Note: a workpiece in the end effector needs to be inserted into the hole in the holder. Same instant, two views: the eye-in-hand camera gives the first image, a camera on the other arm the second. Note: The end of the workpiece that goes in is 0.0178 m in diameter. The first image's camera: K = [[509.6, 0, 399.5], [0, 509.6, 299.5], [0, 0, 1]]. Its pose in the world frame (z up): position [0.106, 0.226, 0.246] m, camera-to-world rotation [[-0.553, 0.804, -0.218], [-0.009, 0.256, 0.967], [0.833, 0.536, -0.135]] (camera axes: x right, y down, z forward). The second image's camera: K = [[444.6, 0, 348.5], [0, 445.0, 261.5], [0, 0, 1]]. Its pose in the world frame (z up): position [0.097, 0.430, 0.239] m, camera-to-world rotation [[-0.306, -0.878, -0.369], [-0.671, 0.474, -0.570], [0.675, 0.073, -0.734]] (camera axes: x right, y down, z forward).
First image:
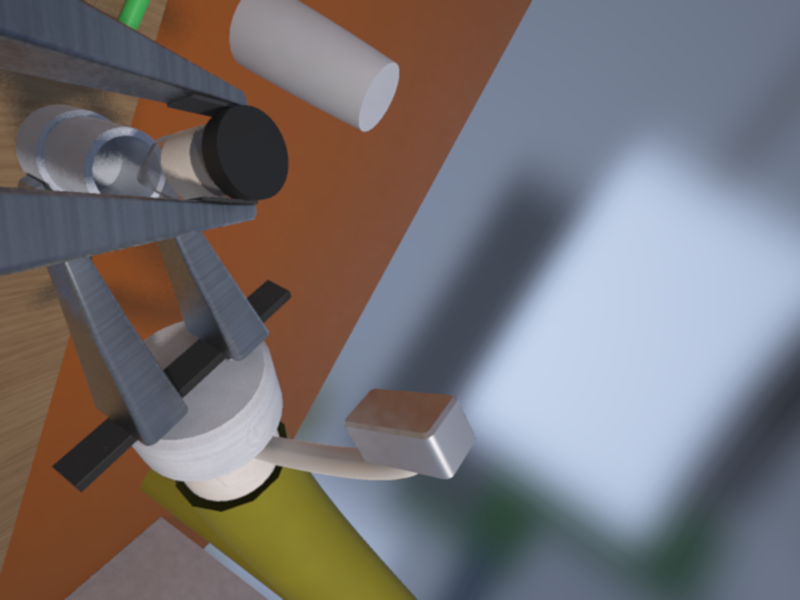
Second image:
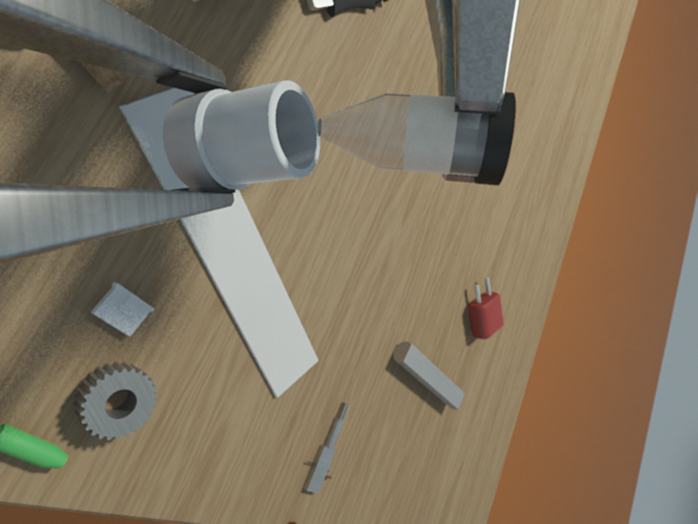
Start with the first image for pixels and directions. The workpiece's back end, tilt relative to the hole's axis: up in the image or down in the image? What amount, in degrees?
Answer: 18° up

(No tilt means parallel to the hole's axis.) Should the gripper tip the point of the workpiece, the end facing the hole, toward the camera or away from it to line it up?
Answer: Toward the camera
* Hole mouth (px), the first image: (128, 171)
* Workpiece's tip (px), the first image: (144, 177)
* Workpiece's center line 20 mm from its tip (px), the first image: (188, 168)
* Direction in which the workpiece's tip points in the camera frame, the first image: [-0.84, 0.00, 0.54]
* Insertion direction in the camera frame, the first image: [-0.83, -0.31, 0.45]
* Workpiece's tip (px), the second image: (319, 127)
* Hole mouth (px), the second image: (297, 130)
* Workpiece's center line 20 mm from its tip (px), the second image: (399, 132)
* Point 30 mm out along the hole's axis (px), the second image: (408, 112)
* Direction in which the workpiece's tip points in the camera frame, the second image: [-0.98, -0.11, 0.14]
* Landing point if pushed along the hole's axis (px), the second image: (296, 130)
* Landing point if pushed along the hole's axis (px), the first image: (129, 173)

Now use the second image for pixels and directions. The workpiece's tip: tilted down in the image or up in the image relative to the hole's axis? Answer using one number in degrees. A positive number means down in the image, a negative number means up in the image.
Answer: -12

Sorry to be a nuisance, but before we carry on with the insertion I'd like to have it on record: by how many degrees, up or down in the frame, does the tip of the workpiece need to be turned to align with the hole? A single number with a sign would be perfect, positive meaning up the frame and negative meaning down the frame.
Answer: -12°

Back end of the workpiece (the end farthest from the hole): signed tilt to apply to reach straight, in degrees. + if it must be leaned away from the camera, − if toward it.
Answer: -14°

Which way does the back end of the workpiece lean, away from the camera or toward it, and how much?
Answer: Away from the camera, 14 degrees.
